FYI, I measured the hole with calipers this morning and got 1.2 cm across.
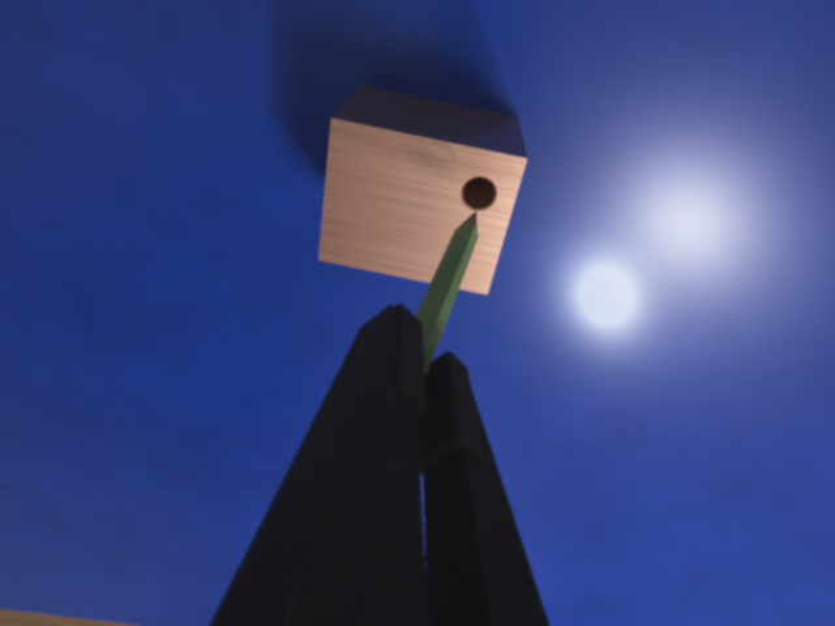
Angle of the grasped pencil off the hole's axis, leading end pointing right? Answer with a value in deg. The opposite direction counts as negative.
9.0

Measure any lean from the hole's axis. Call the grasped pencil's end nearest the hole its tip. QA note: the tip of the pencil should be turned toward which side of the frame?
Left

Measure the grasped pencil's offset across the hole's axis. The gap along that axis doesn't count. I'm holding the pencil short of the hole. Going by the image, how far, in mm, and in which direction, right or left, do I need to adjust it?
1.1 mm, right

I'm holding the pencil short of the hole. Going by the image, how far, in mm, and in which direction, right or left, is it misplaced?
1.1 mm, left

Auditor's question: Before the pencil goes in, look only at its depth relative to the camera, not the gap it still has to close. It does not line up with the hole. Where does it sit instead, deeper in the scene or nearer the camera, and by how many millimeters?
Deeper in the scene, 0.9 mm

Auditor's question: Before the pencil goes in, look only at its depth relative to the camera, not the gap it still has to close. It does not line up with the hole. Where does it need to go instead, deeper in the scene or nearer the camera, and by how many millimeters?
Nearer the camera, 0.9 mm

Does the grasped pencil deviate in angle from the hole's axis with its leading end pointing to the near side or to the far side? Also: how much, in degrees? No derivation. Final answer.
near side, 1.6°

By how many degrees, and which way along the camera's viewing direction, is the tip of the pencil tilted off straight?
1.6° toward the camera

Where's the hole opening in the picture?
[478, 194]

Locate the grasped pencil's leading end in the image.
[475, 212]

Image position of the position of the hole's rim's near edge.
[479, 177]

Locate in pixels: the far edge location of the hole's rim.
[478, 209]

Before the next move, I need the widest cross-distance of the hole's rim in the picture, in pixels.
33 px

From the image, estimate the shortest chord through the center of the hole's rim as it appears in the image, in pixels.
31 px

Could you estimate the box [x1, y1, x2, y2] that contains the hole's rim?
[462, 177, 495, 209]

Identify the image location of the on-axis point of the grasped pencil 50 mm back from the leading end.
[444, 287]

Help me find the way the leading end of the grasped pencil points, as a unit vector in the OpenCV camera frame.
[0.26, -0.55, 0.79]

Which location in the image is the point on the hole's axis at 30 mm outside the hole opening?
[478, 227]

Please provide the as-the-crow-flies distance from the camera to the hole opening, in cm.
20.8 cm

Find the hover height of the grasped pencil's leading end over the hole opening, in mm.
15.6 mm

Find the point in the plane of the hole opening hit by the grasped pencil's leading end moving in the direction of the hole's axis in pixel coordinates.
[475, 196]

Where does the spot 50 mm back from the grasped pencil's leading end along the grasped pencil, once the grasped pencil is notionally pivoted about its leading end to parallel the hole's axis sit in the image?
[473, 284]

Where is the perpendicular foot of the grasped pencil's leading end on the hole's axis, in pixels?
[478, 210]
